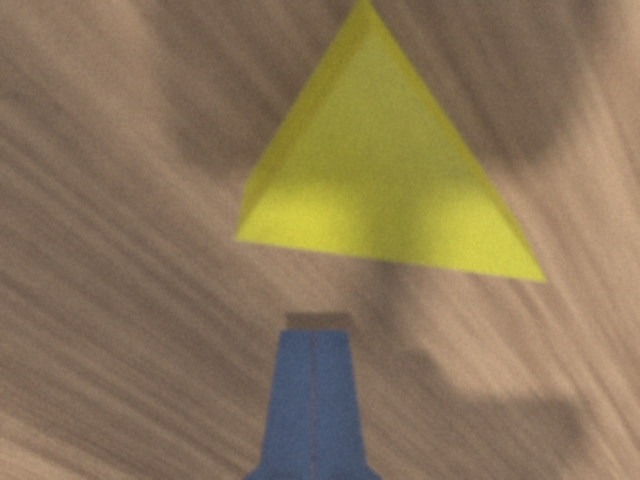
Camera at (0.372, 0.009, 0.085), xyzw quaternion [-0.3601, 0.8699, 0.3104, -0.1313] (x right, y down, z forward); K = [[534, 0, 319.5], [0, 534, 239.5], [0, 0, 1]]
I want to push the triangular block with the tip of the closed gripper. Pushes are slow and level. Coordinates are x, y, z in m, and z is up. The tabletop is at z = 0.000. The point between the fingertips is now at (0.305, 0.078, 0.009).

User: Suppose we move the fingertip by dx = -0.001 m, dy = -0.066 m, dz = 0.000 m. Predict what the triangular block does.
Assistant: It slides, and turns counterclockwise by about 40° (seen from above).
